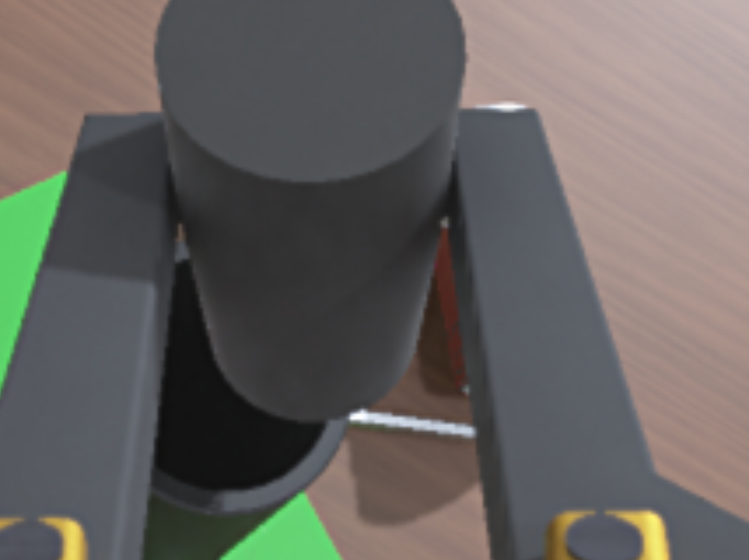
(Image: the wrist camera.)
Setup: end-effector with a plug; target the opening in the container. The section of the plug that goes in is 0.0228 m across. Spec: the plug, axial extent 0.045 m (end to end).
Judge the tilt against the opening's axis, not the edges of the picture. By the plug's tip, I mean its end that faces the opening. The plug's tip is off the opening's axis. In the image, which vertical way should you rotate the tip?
Up

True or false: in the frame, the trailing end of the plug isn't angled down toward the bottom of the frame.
True

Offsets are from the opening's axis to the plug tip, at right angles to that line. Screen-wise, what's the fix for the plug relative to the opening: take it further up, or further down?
Take it further down on the screen.

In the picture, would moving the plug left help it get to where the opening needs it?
Yes

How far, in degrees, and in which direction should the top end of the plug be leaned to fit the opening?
18° to the right

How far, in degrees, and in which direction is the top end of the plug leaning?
18° to the left

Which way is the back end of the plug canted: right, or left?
It's canted left.
